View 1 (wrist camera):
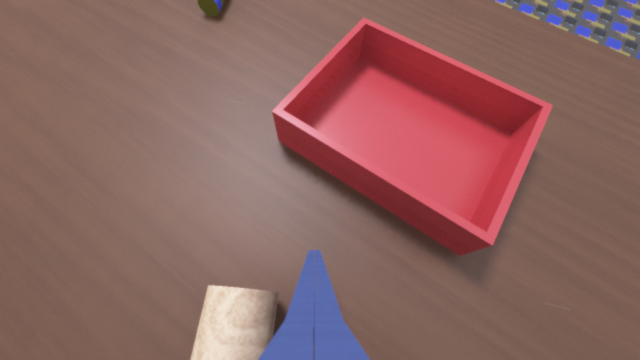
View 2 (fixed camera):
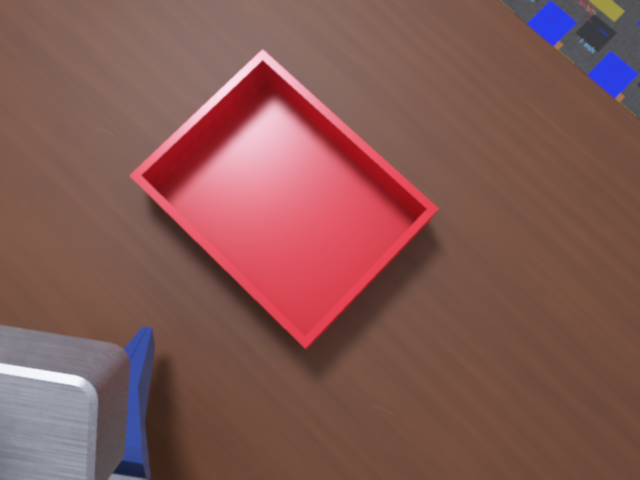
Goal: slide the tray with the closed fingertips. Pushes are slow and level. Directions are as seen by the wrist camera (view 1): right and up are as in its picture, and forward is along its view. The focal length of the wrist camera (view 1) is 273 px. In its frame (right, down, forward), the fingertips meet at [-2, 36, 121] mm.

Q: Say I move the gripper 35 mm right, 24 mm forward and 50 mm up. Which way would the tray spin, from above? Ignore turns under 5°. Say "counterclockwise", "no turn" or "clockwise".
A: no turn
